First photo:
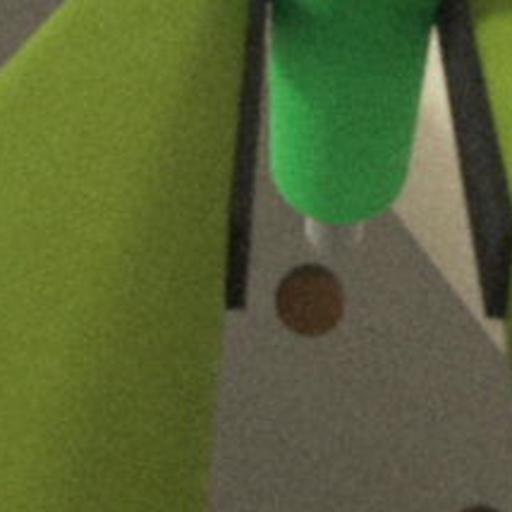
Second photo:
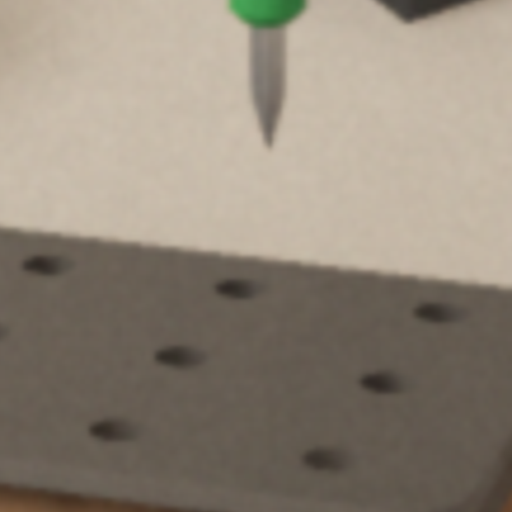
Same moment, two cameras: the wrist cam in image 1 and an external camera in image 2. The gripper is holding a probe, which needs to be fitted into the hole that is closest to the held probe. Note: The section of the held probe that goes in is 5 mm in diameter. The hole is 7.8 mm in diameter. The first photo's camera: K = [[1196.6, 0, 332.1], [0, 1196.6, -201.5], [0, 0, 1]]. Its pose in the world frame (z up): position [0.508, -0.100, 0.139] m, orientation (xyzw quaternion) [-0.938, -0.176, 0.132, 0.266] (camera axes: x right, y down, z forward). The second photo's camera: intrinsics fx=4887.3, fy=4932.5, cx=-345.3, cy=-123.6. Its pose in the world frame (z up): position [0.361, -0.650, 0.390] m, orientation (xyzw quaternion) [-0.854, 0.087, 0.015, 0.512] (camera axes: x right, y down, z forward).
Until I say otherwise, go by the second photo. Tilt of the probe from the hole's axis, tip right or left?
Right
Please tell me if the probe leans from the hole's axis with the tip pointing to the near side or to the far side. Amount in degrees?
0°
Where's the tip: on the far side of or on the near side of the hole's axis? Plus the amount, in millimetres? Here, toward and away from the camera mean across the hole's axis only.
Near side, 2.5 mm
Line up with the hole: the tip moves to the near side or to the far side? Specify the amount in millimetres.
Far side, 2.5 mm
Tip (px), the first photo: (331, 261)
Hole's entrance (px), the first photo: (310, 299)
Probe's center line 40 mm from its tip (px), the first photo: (351, 19)
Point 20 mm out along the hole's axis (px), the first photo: (318, 223)
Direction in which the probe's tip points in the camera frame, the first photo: [-0.03, 0.69, 0.73]
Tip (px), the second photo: (269, 147)
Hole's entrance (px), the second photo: (241, 288)
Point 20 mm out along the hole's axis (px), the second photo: (243, 151)
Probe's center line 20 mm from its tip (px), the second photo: (267, 7)
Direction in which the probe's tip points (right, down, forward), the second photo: [0.04, 0.97, 0.25]
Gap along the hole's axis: 21.5 mm
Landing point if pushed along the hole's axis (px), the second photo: (266, 295)
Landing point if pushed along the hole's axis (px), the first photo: (321, 339)
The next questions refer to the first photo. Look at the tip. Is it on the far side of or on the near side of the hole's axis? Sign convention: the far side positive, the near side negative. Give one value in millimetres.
-3.9
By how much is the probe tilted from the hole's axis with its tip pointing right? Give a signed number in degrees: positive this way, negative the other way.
1
